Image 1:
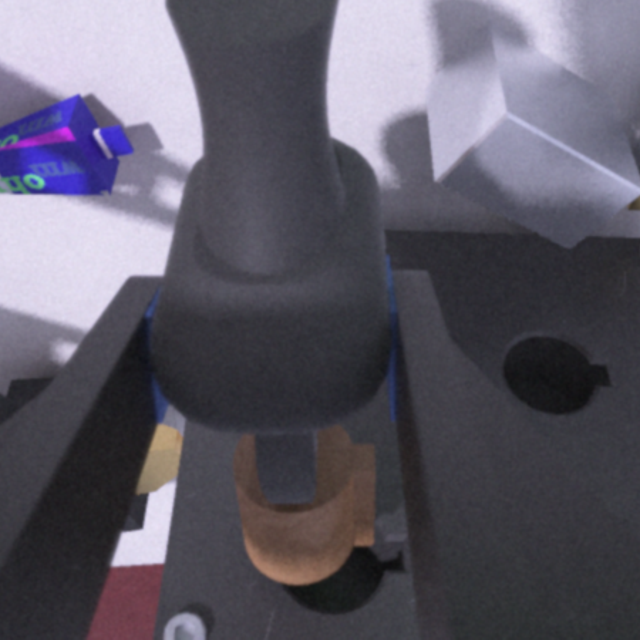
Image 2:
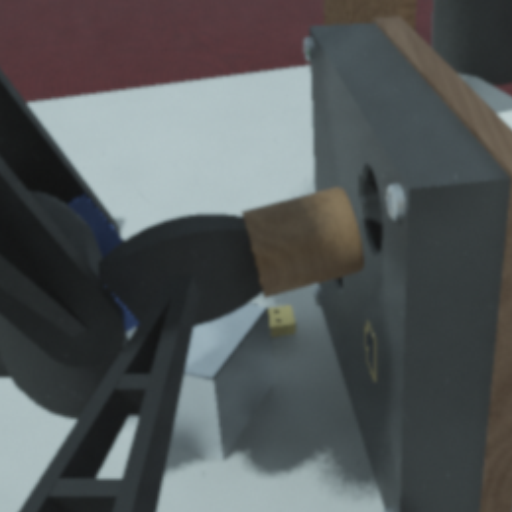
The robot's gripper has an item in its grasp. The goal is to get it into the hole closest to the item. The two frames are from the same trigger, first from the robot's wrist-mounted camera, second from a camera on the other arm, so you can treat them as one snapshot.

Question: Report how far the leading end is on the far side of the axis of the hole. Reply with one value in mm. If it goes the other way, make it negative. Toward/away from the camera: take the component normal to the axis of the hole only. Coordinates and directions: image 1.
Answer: 1
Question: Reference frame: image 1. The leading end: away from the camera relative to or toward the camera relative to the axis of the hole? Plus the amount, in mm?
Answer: Away, 1 mm
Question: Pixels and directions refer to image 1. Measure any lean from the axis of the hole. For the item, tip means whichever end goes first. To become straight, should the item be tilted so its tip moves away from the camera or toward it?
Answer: It should be tilted so its tip moves away from the camera.
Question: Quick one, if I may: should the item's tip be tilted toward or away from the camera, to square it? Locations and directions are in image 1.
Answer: Away
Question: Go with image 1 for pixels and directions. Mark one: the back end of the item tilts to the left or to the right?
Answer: left
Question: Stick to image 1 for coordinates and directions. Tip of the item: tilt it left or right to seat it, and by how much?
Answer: Left by 3.2°
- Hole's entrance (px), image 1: (333, 552)
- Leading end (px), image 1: (300, 534)
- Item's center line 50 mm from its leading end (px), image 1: (284, 339)
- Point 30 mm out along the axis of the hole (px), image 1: (339, 476)
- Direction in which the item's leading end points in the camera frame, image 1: [0.01, 0.77, 0.63]
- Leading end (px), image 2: (351, 228)
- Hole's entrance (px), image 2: (371, 210)
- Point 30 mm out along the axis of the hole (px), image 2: (239, 224)
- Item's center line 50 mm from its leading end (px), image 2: (122, 289)
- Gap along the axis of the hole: 6 mm
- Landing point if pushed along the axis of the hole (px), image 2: (377, 225)
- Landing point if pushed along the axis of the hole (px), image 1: (300, 547)
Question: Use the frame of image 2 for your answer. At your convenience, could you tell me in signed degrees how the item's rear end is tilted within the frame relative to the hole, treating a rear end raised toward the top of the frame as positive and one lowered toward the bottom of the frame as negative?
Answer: -8.4°
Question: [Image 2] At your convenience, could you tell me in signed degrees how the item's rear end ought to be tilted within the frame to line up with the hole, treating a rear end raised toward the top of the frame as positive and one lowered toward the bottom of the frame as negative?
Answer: +8.4°
